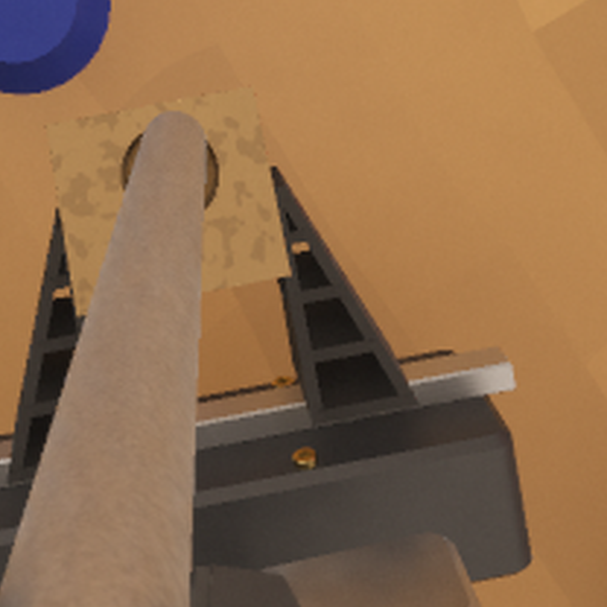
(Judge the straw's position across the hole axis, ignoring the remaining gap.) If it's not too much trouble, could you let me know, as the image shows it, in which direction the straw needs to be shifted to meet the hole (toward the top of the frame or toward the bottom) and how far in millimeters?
Toward the bottom of the frame, 5.0 mm

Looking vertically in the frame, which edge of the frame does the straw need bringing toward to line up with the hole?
The bottom edge

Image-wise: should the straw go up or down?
Down

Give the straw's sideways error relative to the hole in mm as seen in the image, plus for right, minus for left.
+0.8 mm

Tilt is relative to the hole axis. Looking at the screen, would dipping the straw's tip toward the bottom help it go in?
Yes

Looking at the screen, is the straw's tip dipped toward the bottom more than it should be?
No

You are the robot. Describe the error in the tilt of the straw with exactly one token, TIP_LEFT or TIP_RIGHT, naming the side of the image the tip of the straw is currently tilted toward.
TIP_RIGHT

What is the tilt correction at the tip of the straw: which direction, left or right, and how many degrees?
Left, 2°
